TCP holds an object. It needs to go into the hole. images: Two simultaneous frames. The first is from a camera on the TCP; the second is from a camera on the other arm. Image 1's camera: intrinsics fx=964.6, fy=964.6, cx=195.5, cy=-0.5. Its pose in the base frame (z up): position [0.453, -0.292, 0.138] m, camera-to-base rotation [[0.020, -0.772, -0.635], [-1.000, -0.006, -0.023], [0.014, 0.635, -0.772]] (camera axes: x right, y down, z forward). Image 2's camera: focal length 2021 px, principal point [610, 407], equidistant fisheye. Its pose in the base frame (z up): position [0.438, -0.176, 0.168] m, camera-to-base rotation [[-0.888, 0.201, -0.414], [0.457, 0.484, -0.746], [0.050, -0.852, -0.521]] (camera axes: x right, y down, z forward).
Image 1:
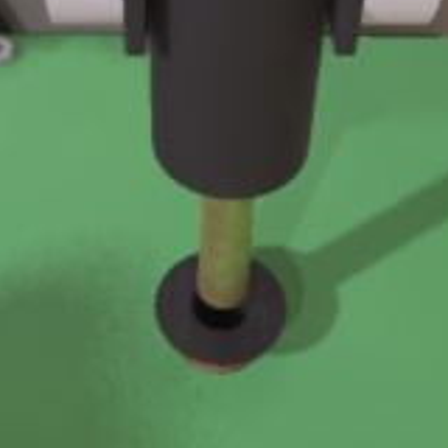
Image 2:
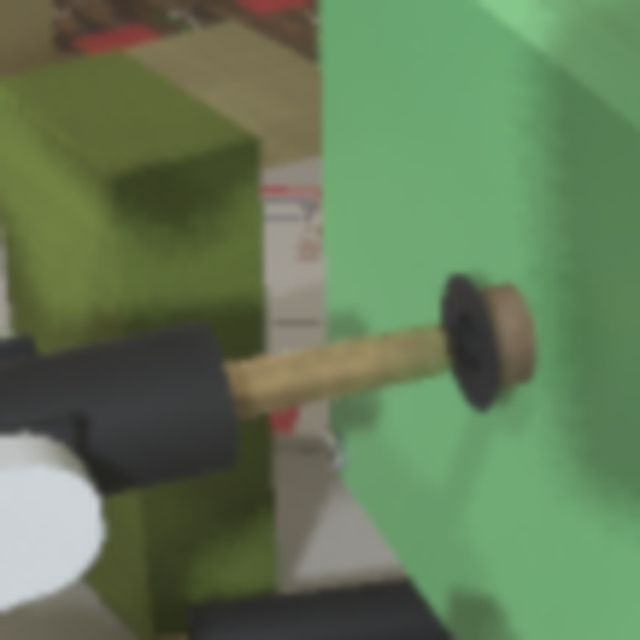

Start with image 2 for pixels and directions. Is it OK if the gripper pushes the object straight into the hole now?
Yes. It's lined up and straight, so slide it straight in.
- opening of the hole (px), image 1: [220, 305]
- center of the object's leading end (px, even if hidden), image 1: [222, 290]
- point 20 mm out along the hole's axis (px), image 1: [231, 137]
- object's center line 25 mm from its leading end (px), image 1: [234, 62]
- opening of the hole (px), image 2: [469, 342]
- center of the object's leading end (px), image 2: [444, 347]
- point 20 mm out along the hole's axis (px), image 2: [213, 395]
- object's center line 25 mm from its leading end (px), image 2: [120, 415]
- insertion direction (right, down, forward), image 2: [0.89, -0.20, 0.41]
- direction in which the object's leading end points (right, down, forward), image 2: [0.88, -0.20, 0.42]
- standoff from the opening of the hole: 2 mm
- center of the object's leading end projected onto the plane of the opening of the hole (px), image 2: [468, 342]
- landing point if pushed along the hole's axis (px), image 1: [221, 304]
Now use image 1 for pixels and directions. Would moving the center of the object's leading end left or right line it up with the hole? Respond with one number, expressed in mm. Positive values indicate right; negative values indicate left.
0
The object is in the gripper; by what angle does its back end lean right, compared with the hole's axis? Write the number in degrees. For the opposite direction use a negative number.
0
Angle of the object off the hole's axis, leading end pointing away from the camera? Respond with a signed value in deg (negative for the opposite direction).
0
